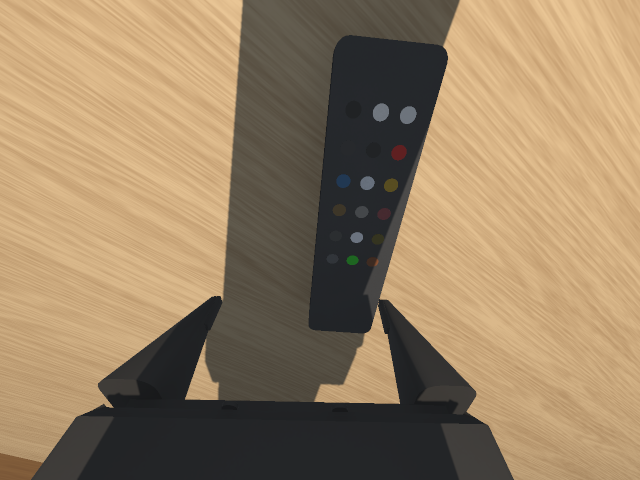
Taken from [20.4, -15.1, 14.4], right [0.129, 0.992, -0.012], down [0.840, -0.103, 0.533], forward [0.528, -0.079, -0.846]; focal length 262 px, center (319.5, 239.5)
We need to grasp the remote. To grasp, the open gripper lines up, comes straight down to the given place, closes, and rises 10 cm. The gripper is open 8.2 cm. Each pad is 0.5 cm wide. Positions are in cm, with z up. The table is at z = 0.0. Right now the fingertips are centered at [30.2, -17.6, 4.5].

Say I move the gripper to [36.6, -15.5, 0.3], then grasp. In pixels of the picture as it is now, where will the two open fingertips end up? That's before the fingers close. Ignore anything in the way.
[291, 317] and [396, 319]

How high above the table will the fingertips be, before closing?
0.3 cm

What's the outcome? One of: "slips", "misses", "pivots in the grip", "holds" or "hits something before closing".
slips
